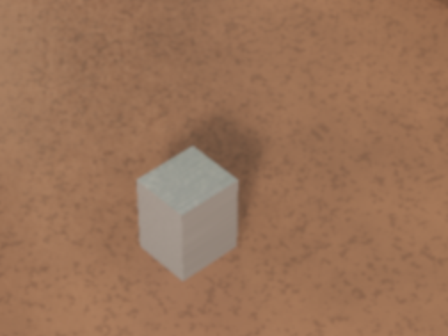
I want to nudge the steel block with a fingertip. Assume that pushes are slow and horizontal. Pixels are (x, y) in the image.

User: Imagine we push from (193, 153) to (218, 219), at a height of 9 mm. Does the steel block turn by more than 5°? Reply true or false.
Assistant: true
